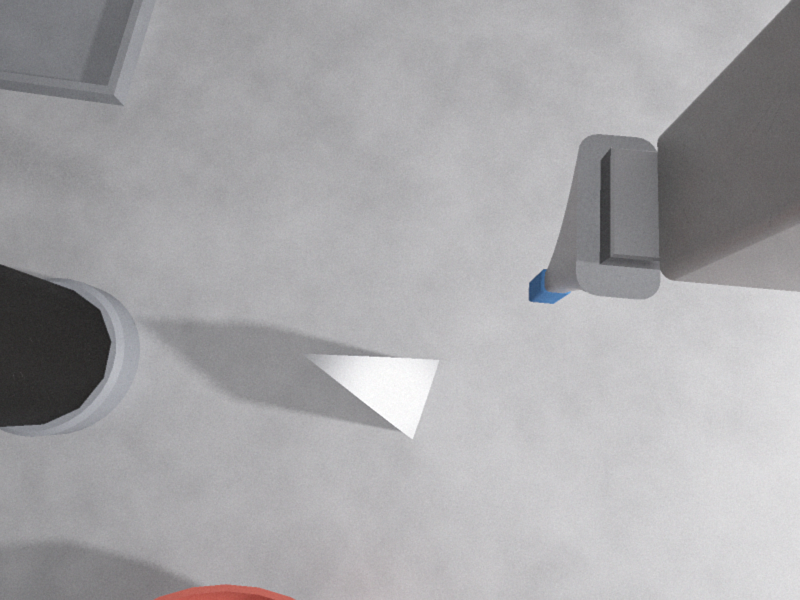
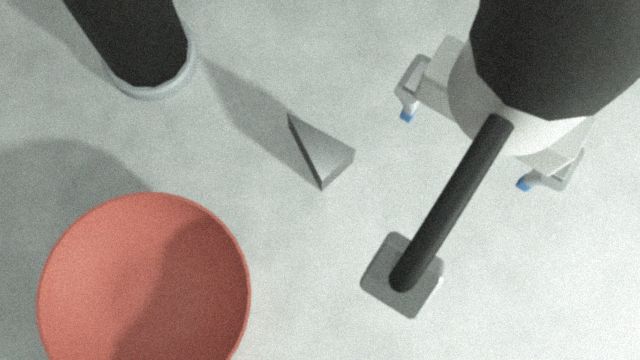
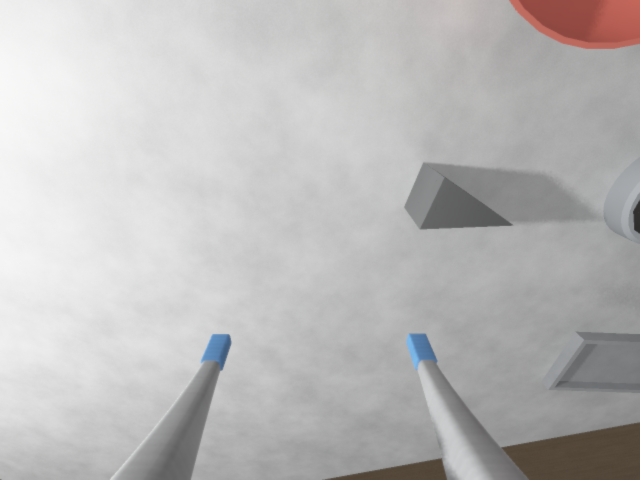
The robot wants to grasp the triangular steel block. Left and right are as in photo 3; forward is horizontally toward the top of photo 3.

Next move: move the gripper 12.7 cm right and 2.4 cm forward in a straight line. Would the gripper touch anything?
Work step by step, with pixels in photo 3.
Path of the gripper's tip: [319, 338] to [590, 301]
Height above the table: 13.3 cm to 13.3 cm
Nothing is in the way.
Answer: No.
